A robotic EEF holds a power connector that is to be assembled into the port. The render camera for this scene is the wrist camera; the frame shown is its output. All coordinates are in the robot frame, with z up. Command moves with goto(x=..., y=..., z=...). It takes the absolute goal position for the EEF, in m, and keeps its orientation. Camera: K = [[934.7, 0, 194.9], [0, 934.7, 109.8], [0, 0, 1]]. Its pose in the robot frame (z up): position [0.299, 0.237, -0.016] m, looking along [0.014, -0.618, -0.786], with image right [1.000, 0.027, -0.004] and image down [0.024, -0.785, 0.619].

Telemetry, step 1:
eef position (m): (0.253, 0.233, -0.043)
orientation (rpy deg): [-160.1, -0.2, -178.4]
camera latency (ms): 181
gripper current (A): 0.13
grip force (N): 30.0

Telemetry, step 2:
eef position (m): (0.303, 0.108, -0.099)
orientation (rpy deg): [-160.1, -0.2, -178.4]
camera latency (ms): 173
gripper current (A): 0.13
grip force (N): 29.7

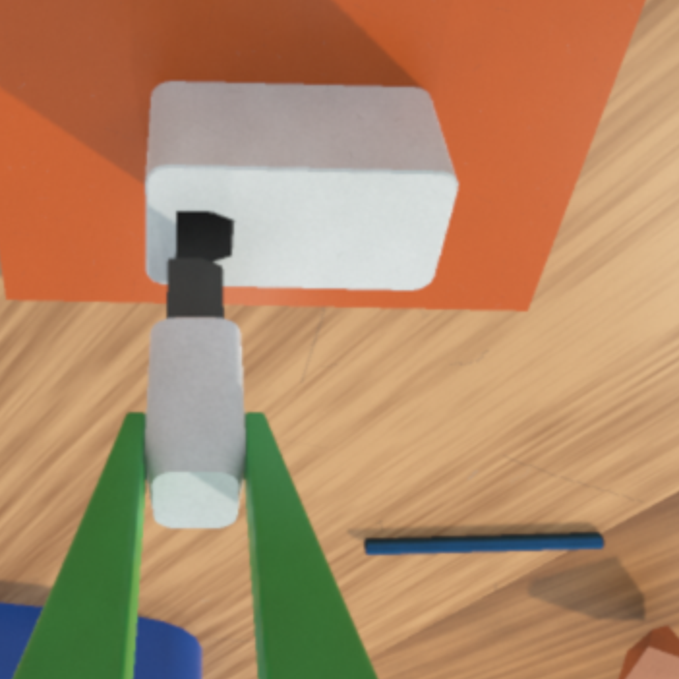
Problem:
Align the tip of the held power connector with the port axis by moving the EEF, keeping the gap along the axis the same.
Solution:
goto(x=0.304, y=0.117, z=-0.099)
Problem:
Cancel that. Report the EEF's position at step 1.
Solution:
(0.253, 0.233, -0.043)
